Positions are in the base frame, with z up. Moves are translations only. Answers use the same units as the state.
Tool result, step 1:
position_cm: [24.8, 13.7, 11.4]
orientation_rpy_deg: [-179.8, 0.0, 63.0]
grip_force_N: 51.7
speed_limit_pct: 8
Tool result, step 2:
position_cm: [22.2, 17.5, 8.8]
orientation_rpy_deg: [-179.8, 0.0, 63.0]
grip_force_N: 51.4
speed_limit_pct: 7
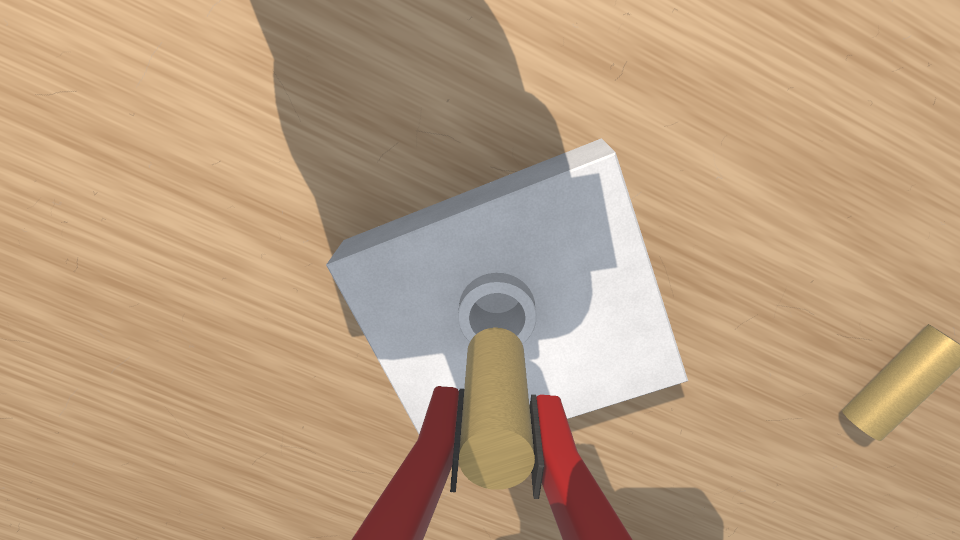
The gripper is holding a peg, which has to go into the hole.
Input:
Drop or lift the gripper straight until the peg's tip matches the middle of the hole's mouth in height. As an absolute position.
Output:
[22.2, 17.5, 6.5]

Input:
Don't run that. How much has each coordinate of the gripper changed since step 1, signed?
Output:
[-2.6, 3.8, -2.6]

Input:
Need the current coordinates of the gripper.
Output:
[22.2, 17.5, 8.8]

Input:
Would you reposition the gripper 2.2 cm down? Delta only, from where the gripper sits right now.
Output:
[0.0, 0.0, -2.2]
